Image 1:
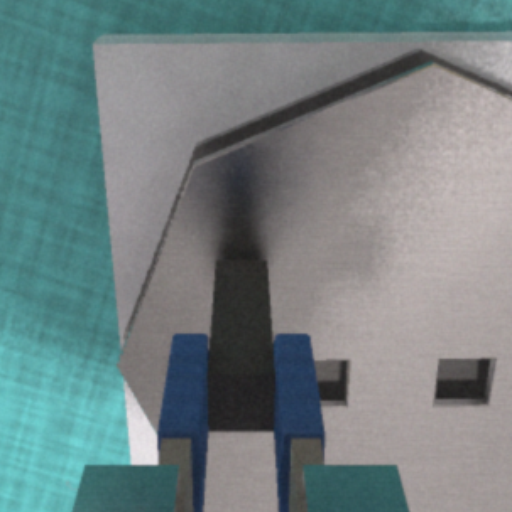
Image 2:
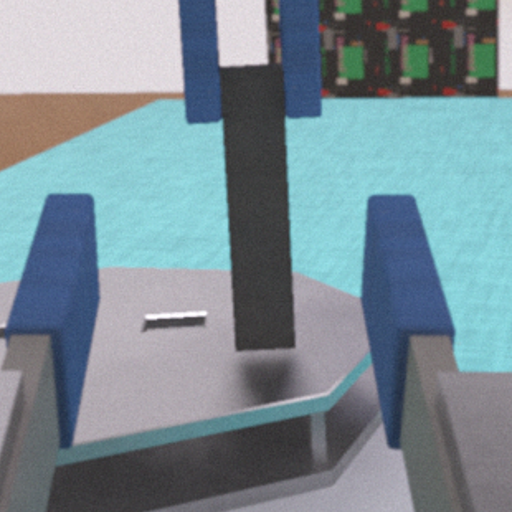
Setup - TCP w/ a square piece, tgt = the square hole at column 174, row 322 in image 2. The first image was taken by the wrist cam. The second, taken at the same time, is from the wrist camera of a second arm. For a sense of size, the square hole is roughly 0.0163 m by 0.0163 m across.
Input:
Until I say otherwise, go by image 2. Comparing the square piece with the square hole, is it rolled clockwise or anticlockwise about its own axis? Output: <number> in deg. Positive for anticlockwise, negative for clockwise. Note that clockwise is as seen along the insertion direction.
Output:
-1
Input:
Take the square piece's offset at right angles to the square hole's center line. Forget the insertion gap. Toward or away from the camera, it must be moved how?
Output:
Away from the camera
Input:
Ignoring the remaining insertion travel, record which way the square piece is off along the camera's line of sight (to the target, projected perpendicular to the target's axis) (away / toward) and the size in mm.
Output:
Toward, 36 mm
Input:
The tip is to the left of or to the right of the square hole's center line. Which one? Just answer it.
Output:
Right
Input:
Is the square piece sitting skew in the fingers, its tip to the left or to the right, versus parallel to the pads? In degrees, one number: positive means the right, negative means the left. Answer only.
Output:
0
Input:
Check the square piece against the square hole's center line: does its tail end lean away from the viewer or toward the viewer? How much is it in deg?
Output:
Toward, 2 deg
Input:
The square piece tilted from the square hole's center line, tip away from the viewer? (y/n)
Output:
Yes
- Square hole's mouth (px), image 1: [320, 384]
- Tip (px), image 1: [241, 284]
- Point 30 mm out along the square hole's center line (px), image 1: [329, 441]
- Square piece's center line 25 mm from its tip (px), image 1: [241, 322]
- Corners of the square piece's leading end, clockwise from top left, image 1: [215, 260], [267, 260], [266, 307], [216, 307]
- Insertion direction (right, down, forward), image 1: [-0.01, -0.52, 0.85]
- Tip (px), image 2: [264, 340]
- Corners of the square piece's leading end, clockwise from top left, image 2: [235, 333], [293, 330], [295, 348], [235, 351]
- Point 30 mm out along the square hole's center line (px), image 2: [165, 213]
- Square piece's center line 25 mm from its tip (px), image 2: [259, 240]
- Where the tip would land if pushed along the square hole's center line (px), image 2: [265, 353]
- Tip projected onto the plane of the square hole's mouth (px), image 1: [241, 279]
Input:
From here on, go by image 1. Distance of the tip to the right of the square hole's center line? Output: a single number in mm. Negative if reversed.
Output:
-20
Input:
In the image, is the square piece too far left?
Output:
Yes
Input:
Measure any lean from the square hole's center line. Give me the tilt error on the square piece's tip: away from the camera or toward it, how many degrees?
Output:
Away from the camera, 2°
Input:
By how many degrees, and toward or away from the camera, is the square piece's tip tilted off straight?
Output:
2 degrees, away from the camera.
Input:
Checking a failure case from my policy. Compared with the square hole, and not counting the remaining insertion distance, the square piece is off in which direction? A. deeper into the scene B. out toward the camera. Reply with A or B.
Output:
B
